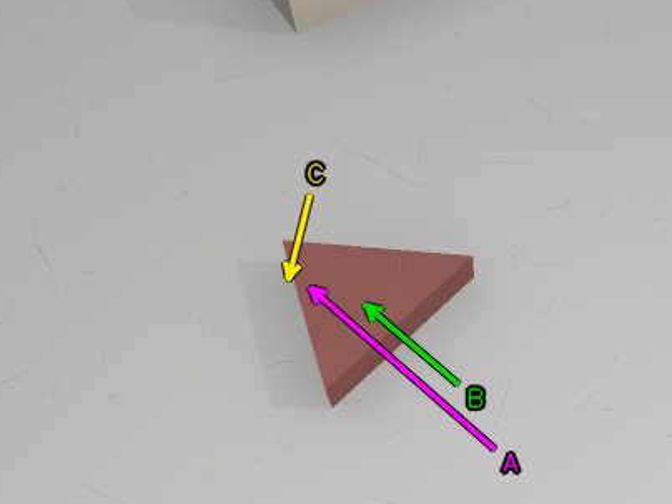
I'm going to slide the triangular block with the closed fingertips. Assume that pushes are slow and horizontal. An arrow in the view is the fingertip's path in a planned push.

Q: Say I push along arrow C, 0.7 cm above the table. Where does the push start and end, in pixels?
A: From [309, 196] to [288, 278]

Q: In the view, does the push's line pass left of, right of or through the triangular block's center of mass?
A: Left of it

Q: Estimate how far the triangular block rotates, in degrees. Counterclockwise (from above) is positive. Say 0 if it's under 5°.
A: 27
